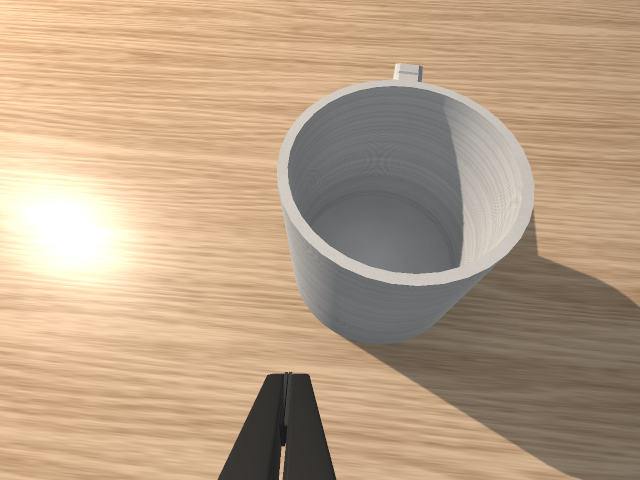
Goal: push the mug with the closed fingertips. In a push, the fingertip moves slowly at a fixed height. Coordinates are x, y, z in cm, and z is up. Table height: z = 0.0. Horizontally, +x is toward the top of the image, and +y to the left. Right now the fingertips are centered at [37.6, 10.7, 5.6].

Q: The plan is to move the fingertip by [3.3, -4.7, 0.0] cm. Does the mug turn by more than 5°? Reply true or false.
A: true

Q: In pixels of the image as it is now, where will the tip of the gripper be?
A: [432, 278]

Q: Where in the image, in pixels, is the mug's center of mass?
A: [384, 221]

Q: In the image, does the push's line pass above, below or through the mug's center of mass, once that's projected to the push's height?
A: Below it
